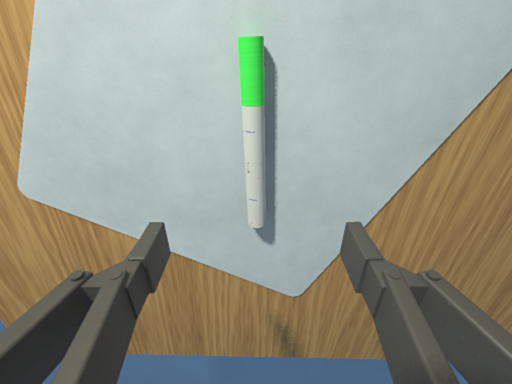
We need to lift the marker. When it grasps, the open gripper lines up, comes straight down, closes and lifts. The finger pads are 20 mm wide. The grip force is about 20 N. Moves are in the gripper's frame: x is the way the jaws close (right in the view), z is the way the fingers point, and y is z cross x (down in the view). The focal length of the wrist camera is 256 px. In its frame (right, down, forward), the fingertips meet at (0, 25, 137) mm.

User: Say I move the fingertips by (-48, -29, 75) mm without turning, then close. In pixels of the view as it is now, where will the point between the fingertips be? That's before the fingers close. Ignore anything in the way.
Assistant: (190, 141)

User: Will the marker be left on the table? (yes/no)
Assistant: yes

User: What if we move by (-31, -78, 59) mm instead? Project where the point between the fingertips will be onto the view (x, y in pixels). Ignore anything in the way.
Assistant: (201, 69)

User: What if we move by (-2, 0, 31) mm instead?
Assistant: (251, 207)
